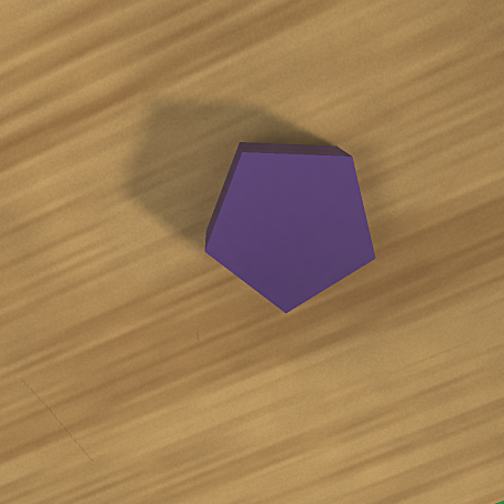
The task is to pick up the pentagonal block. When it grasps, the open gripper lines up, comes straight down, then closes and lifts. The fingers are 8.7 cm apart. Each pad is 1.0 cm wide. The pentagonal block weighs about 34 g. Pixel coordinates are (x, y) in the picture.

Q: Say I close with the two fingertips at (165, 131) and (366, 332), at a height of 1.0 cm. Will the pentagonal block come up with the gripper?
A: Yes
